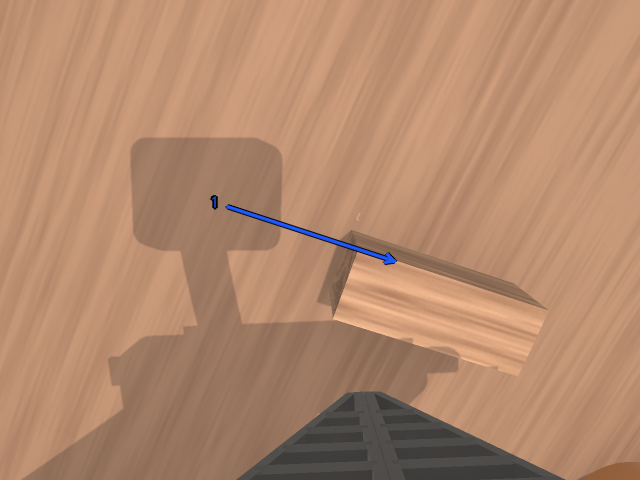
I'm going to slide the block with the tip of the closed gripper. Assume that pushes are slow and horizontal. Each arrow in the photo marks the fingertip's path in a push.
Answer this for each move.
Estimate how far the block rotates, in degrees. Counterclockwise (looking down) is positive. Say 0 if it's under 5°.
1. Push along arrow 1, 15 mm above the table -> -11
